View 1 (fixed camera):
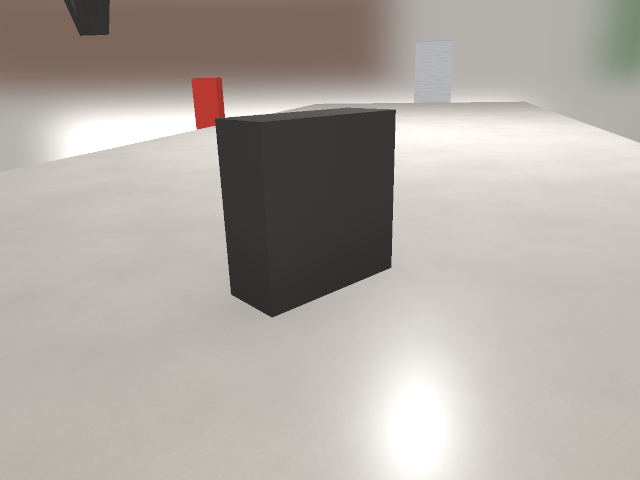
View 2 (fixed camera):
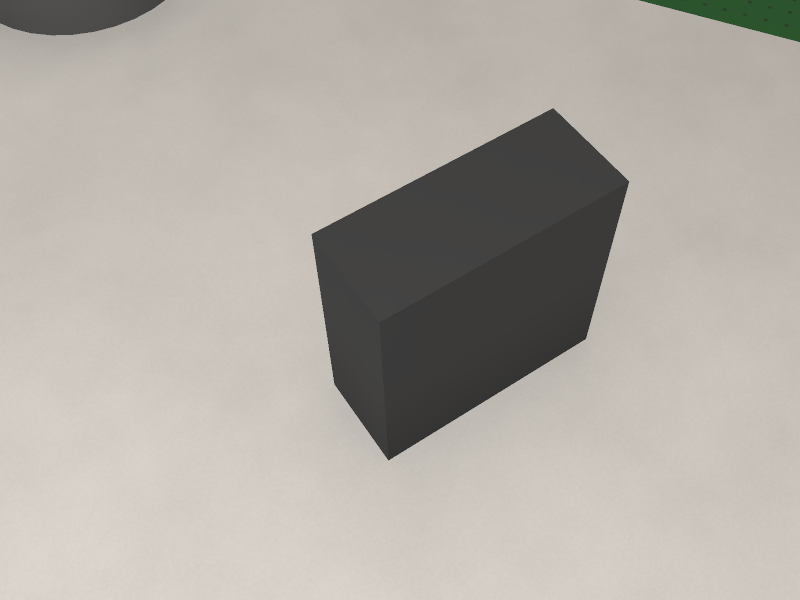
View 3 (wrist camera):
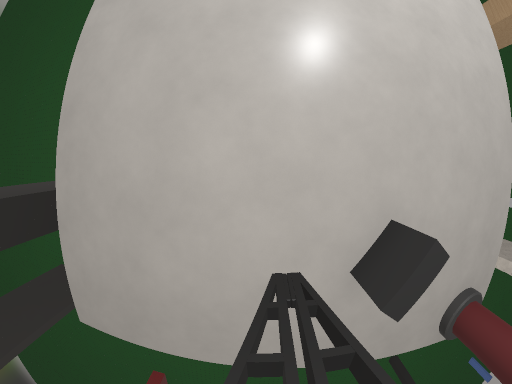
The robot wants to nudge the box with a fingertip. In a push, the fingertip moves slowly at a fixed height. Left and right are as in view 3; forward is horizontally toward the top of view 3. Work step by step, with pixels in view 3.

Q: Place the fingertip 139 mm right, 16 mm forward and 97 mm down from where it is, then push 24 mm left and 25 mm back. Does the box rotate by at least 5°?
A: Center of mass: (396, 266)
Path: (410, 204) to (389, 229)
Looking along the push, its line passes 17 mm right of the center of mass.
Pushing on the right turns it counterclockwise.
Answer: Yes
